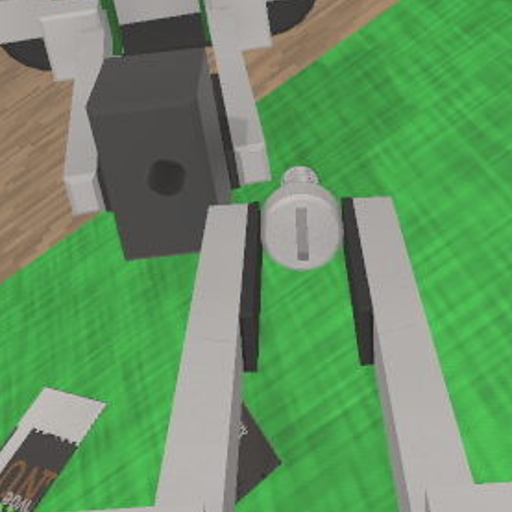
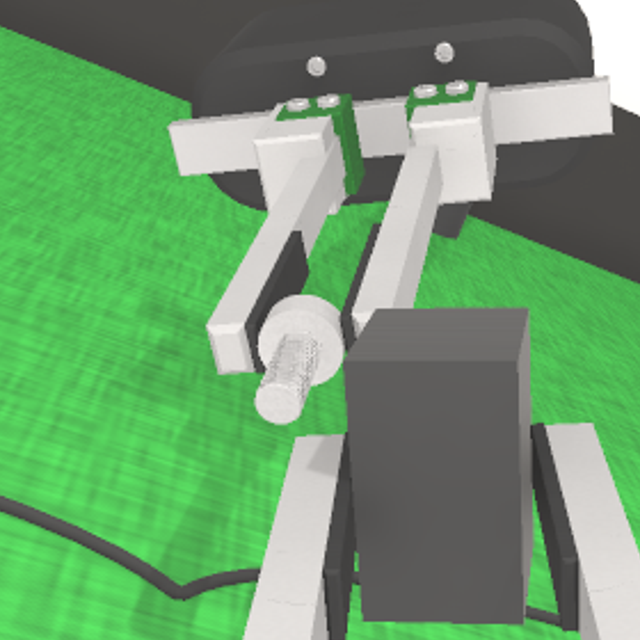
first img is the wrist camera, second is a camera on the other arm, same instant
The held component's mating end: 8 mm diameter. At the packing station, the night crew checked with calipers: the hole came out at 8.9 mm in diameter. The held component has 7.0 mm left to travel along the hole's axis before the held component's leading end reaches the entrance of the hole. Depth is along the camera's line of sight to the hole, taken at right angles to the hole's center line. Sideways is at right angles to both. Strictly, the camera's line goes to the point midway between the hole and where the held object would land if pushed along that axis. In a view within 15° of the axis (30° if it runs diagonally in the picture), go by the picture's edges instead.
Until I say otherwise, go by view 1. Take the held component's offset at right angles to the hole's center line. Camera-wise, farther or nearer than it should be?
Nearer

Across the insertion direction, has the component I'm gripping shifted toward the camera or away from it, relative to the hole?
It has shifted toward the camera.

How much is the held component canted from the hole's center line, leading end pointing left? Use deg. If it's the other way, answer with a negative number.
-0.7

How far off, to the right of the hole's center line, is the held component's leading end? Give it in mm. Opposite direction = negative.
28

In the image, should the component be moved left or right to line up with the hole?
Left

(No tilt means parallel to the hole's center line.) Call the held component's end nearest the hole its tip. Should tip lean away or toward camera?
toward
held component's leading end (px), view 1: (299, 183)
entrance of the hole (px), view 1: (166, 177)
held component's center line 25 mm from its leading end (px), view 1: (302, 230)
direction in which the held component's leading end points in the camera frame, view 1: [-0.07, -0.35, 0.93]
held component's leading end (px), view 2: (277, 404)
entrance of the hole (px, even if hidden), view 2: (444, 415)
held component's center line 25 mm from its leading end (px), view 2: (305, 335)
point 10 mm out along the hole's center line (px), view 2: (452, 393)
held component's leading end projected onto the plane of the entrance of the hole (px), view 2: (266, 420)
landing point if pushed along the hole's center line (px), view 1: (299, 166)
